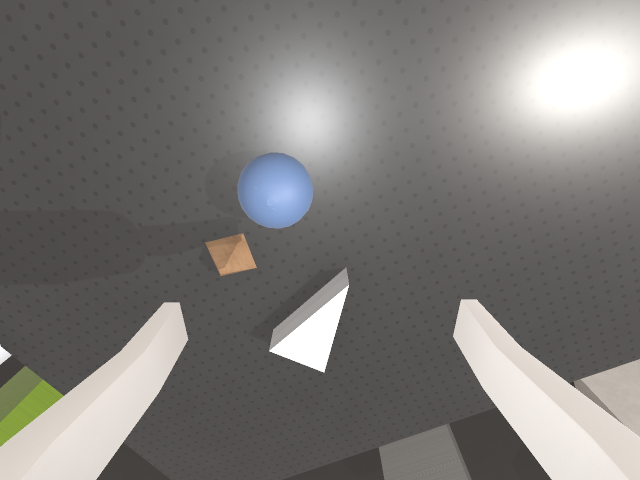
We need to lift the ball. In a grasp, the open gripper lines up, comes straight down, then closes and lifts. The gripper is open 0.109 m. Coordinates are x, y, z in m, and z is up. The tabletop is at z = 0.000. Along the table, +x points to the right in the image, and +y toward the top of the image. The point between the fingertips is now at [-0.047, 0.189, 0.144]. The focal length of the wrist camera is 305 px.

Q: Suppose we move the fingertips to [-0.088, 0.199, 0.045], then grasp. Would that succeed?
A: No.
